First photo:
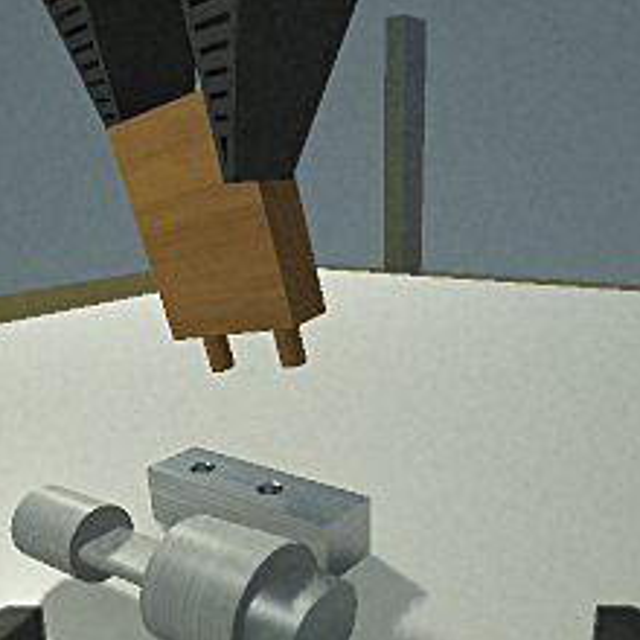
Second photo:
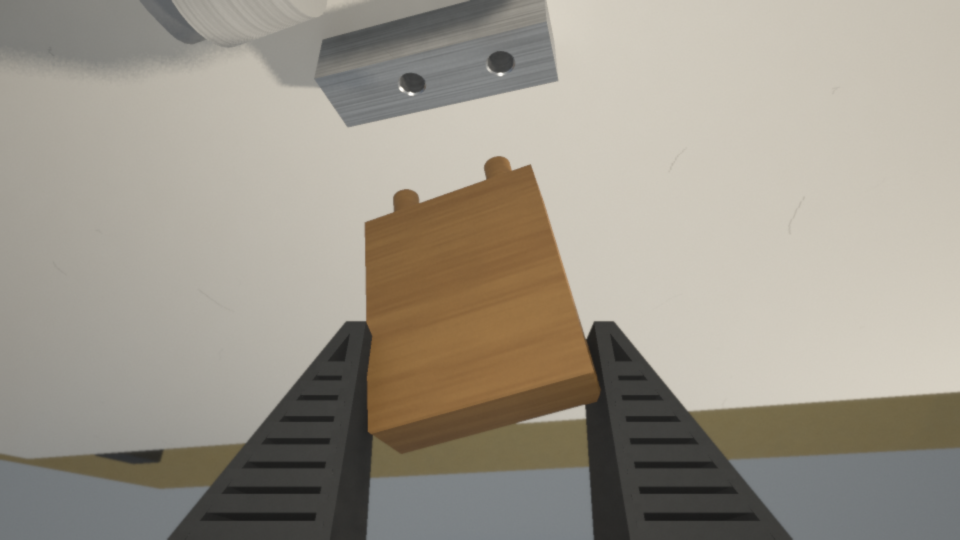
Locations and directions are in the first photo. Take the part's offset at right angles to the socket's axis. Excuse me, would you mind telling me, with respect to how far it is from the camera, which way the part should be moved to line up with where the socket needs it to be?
Nearer the camera
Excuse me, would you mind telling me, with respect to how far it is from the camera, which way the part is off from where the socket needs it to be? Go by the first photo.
Too far from the camera
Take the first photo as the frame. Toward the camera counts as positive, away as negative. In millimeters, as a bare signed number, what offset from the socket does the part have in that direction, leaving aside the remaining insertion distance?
-3.8
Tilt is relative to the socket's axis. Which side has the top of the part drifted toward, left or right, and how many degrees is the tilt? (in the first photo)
Left, 11°
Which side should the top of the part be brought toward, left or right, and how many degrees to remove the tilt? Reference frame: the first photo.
Right, 11°
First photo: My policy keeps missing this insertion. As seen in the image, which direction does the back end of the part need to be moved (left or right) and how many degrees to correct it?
Right, 11 degrees
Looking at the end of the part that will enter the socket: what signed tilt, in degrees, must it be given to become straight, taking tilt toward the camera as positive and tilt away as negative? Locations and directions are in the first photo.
-3°
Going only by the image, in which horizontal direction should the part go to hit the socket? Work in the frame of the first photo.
Leftward
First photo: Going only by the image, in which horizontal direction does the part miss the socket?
Rightward
